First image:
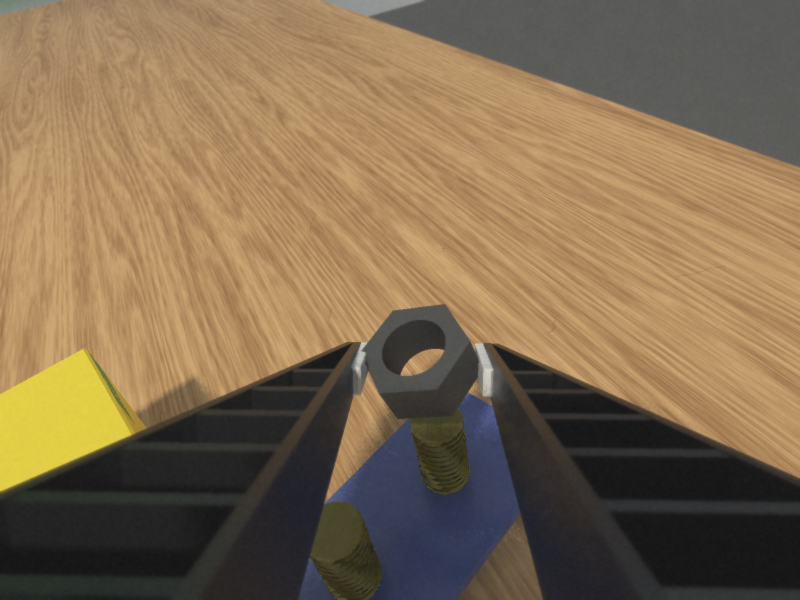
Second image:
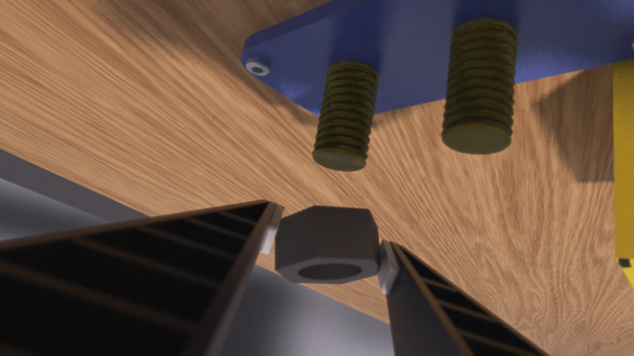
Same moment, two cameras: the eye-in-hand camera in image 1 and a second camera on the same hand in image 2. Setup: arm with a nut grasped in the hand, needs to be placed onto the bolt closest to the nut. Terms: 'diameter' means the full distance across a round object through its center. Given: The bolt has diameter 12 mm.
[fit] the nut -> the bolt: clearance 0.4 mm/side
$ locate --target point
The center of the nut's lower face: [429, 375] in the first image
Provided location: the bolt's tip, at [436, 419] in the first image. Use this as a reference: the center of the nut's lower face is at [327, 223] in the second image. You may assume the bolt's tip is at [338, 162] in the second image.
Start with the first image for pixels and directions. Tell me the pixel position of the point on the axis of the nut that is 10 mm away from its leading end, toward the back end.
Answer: [413, 347]

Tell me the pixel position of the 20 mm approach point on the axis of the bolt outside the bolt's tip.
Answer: [425, 356]

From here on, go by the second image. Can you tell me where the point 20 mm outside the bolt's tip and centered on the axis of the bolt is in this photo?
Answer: [323, 255]

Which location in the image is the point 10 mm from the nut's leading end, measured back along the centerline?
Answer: [330, 271]

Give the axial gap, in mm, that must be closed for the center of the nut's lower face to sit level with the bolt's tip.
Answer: 13 mm

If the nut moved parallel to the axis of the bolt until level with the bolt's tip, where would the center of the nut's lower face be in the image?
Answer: [337, 164]

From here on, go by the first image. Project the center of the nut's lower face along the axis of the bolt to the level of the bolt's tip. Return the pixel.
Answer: [436, 415]

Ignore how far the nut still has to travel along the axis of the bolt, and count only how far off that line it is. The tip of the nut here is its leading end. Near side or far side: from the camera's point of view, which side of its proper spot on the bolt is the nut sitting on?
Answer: Far side

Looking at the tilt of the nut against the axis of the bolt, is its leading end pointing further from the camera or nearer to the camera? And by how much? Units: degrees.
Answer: 7° further

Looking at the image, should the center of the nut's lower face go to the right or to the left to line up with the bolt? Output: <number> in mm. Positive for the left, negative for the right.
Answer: 0

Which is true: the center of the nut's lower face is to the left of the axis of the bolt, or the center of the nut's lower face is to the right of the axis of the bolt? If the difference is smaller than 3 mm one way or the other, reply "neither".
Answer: neither

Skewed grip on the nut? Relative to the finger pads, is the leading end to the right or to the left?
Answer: Right
